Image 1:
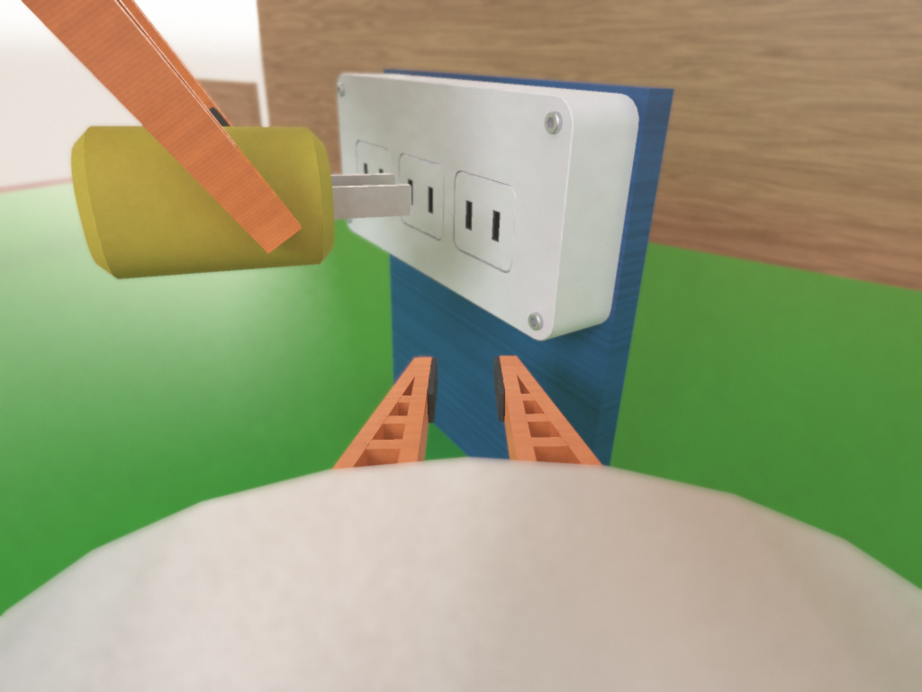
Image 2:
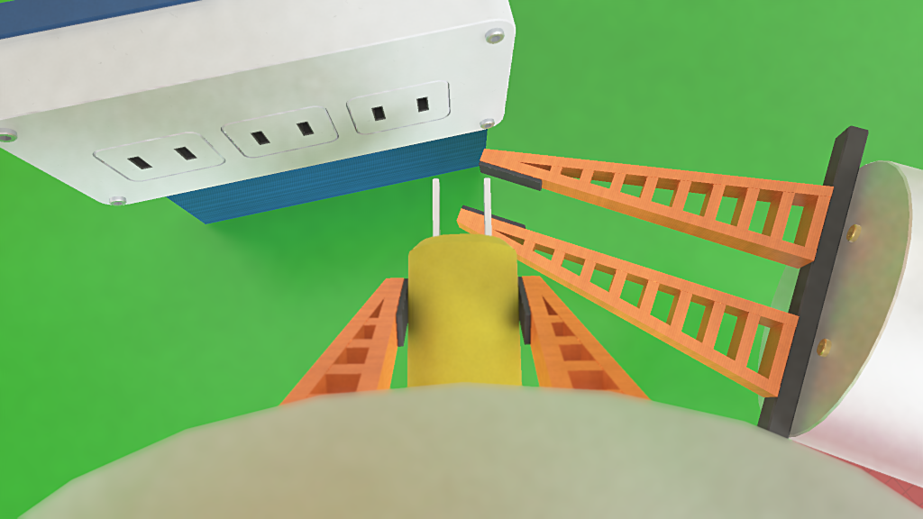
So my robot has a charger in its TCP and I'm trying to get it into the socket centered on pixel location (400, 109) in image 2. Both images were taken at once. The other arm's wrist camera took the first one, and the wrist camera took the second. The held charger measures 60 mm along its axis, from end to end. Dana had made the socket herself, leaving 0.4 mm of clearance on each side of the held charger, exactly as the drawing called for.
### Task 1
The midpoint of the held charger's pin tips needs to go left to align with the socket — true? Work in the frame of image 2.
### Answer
Yes
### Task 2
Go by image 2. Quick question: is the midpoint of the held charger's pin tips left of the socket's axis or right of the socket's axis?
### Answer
Right
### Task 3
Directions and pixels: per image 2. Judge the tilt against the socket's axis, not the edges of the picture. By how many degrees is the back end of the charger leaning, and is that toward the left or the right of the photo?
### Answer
12°, toward the left.
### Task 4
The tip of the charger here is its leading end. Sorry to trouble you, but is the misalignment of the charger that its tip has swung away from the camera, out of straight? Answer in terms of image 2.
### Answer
Yes
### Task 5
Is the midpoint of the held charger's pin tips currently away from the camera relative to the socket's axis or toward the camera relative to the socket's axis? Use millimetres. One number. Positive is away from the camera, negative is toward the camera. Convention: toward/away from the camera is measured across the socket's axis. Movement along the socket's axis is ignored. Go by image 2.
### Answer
-11.7
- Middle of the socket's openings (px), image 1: [481, 220]
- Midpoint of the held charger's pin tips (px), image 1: [402, 193]
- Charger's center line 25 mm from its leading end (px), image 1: [285, 197]
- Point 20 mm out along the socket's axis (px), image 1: [417, 230]
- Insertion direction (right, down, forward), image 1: [0.83, -0.22, 0.50]
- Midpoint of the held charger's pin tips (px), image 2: [461, 182]
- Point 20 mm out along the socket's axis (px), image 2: [415, 174]
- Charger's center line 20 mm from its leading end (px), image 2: [462, 258]
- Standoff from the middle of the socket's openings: 29.6 mm
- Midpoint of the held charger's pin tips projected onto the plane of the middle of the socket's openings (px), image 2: [436, 78]
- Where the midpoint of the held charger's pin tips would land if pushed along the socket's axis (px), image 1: [509, 182]
